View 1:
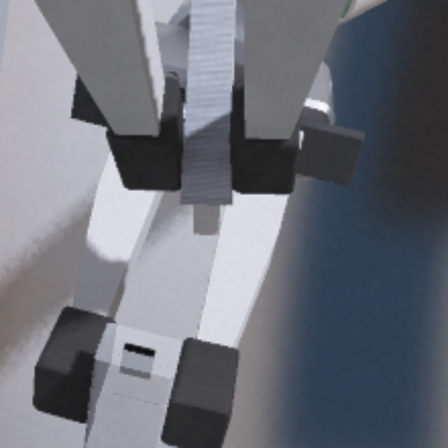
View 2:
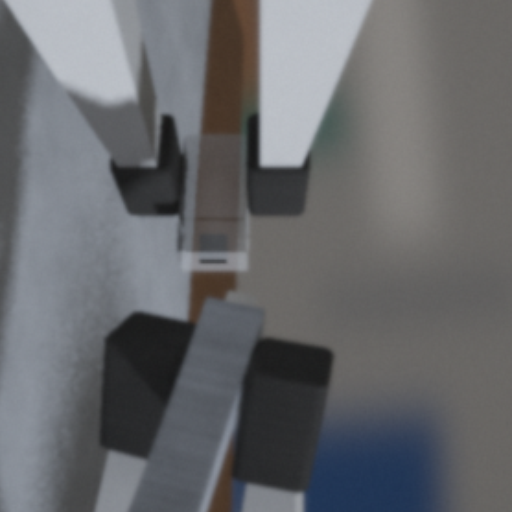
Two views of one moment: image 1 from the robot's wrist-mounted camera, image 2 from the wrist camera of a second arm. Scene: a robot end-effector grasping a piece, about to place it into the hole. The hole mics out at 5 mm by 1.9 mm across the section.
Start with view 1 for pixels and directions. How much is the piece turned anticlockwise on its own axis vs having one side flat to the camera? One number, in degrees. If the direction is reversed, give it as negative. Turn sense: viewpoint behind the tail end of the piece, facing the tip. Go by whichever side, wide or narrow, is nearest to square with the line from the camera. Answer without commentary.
-5
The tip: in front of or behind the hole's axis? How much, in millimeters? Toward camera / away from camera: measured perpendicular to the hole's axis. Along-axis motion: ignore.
Behind, 17.7 mm
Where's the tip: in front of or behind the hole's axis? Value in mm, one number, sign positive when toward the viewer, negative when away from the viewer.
-17.7
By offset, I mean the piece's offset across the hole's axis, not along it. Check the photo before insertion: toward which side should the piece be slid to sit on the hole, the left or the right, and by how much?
The left, 6.7 mm
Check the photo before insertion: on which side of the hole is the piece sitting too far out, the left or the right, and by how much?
The right, 6.7 mm
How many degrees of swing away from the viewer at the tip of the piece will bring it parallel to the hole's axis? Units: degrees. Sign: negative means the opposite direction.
29
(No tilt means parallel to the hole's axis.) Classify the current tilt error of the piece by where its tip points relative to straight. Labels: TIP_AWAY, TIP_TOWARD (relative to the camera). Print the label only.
TIP_TOWARD
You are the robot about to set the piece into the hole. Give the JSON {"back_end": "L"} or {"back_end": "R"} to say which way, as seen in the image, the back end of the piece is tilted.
{"back_end": "L"}
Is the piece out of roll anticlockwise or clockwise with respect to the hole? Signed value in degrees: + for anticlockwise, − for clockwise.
-1
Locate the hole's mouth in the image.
(139, 349)
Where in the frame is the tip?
(206, 234)
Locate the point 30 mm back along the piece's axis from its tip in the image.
(211, 56)
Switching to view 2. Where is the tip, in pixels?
(242, 296)
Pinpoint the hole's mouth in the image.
(213, 261)
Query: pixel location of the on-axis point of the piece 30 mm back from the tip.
(184, 467)
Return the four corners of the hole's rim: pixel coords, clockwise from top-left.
(198, 259), (226, 259), (227, 263), (199, 263)
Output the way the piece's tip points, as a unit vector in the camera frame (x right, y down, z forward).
[0.20, -0.52, 0.83]
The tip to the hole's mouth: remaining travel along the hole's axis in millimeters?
12.3 mm
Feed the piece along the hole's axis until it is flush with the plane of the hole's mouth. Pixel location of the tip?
(243, 219)
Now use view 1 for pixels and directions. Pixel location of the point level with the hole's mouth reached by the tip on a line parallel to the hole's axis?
(192, 292)
